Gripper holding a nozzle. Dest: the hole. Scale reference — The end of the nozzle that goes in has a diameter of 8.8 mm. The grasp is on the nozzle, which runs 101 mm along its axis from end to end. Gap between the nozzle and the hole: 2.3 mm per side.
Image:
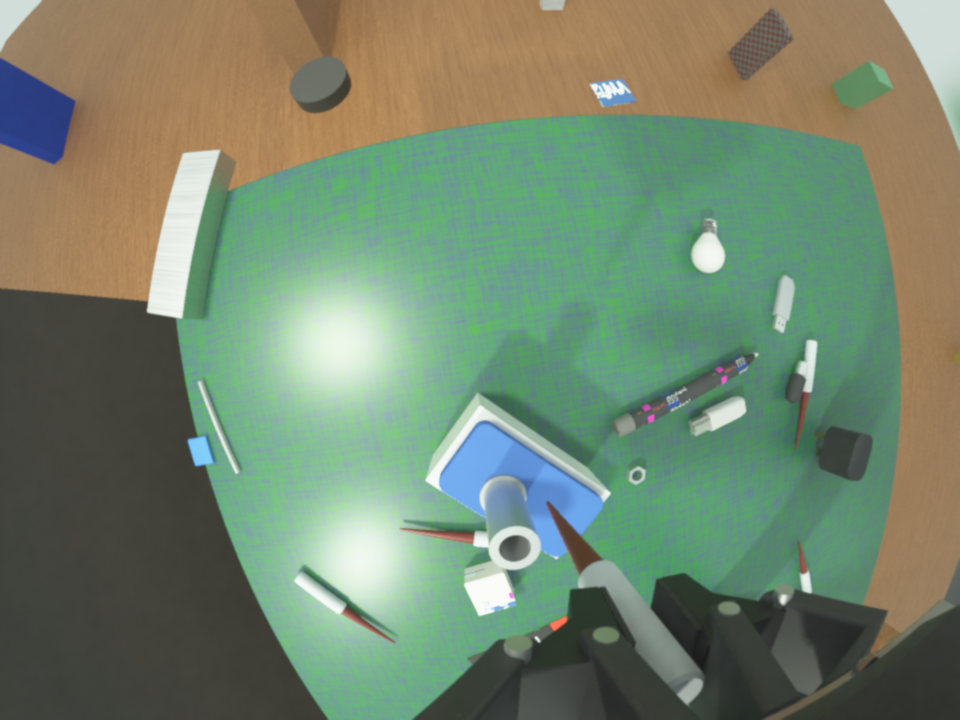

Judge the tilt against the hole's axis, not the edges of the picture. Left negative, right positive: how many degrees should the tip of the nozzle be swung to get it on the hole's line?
3.5°
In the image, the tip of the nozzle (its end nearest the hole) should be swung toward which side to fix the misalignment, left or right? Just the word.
right
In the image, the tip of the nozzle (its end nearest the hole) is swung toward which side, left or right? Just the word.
left
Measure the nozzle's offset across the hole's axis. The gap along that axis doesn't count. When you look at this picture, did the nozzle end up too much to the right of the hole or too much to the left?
right
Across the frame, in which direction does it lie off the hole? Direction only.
right
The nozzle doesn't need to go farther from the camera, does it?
Yes, it does.
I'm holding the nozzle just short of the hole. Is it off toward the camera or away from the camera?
It's off toward the camera.
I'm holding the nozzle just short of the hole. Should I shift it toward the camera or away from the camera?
I should shift it away from the camera.
